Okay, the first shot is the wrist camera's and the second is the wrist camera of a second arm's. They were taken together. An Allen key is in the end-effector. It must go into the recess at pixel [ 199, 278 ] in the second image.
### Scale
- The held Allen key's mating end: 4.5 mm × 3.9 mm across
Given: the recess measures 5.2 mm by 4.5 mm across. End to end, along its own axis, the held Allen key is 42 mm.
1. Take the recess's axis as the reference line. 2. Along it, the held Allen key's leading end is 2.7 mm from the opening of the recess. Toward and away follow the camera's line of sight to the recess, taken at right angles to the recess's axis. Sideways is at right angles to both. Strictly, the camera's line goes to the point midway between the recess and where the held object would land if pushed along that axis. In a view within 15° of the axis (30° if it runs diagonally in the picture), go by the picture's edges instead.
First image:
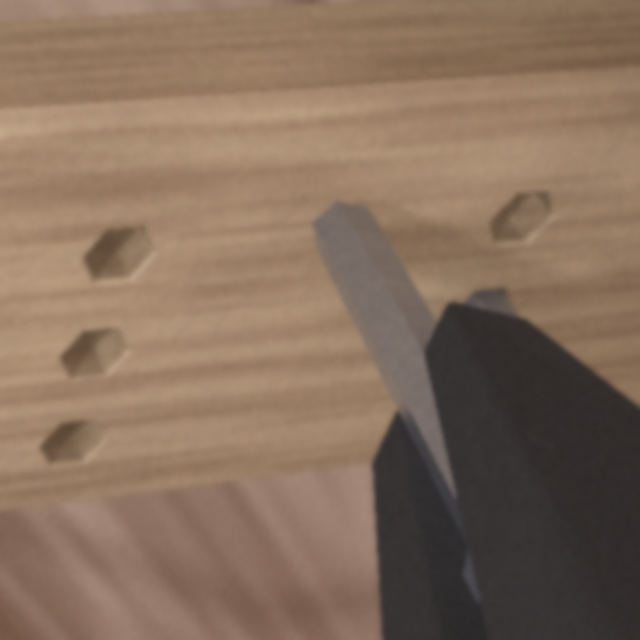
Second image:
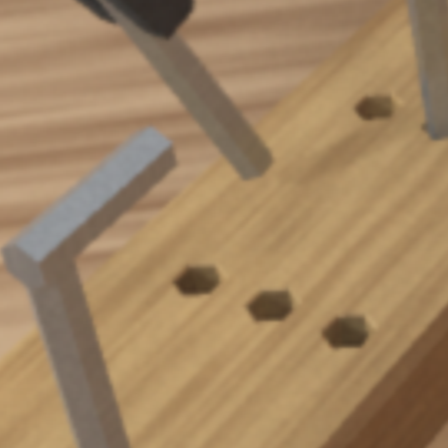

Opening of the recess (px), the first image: (119,256)
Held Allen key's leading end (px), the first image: (341,227)
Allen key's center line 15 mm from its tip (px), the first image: (398,330)
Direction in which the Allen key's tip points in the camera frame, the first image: [0.00, -0.50, 0.87]
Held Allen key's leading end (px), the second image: (258,166)
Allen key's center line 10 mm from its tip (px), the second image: (207,102)
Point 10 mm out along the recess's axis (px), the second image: (179,199)
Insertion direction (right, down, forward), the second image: [0.10, 0.80, 0.59]
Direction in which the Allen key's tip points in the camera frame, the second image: [0.43, 0.65, 0.62]
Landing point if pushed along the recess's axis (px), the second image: (262,187)
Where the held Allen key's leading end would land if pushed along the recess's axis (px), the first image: (324,203)

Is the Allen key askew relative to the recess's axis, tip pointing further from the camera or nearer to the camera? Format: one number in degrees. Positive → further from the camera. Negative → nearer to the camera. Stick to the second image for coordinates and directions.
1

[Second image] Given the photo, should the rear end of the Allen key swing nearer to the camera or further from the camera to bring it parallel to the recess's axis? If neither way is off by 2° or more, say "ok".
ok

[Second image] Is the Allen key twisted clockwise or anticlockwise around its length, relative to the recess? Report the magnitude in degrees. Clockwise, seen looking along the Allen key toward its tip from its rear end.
Clockwise, 10°

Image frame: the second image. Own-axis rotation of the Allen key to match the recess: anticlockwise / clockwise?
Anticlockwise

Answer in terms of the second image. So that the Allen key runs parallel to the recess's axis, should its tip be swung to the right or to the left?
Left

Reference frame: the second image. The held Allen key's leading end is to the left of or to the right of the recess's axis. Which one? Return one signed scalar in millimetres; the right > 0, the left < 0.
8.4

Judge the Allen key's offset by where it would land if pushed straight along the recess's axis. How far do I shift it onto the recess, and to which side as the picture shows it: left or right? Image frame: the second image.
8.4 mm to the left

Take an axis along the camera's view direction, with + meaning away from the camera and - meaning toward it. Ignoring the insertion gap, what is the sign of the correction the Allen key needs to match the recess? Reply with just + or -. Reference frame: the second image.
-

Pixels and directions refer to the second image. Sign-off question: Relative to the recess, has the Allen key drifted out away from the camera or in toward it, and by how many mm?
Out away from the camera, 12.5 mm
